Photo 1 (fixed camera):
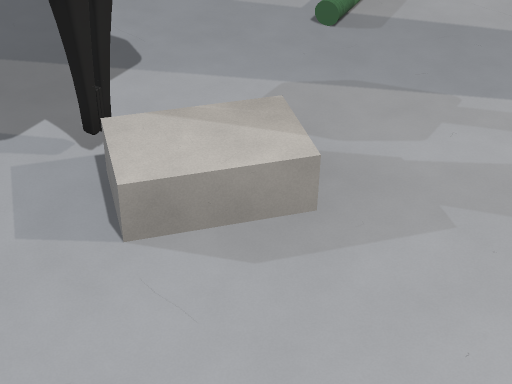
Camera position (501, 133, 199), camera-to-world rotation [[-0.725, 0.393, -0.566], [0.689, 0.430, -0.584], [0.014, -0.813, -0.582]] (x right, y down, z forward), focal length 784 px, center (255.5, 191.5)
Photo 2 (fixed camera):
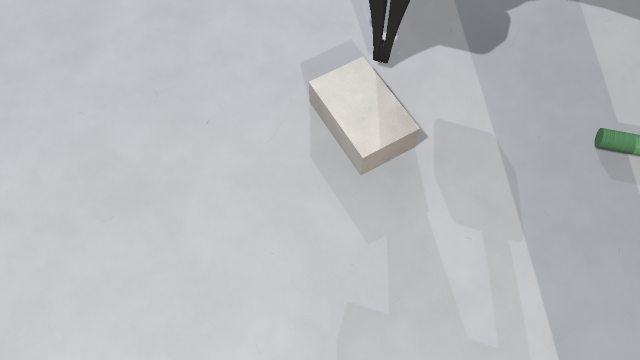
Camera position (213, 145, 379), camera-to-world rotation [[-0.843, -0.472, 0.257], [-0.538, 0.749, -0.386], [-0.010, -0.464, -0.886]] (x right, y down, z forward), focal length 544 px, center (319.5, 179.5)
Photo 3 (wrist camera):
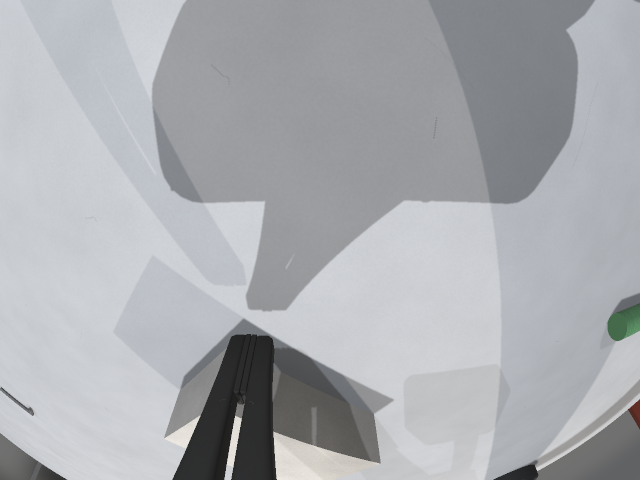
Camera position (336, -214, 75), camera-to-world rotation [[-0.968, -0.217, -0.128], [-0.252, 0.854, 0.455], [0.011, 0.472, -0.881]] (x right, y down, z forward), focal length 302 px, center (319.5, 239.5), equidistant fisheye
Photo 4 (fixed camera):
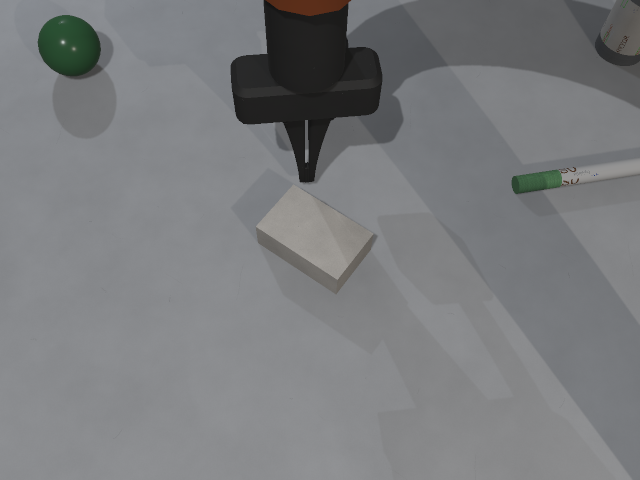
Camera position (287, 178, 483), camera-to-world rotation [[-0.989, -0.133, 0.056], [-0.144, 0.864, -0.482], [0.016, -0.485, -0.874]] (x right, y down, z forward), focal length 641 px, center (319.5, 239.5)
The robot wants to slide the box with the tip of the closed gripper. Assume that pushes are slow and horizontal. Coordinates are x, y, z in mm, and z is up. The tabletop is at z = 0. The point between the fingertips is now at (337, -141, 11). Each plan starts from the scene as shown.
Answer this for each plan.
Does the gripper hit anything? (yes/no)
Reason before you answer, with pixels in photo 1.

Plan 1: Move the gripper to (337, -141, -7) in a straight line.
Path of the gripper's tip: (98, 128) to (101, 161)
Height above the table: 11 mm to -7 mm
After 13 mm, a finger hits the table at (93, 149).
Answer: yes

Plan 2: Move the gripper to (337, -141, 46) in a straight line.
Path of the gripper's tip: (98, 128) to (89, 60)
Height above the table: 11 mm to 46 mm
Nothing is in the way.
Answer: no

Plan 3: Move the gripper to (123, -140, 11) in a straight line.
Path of the gripper's tip: (98, 128) to (390, 8)
Height above the table: 11 mm to 11 mm
Nothing is in the way.
Answer: no
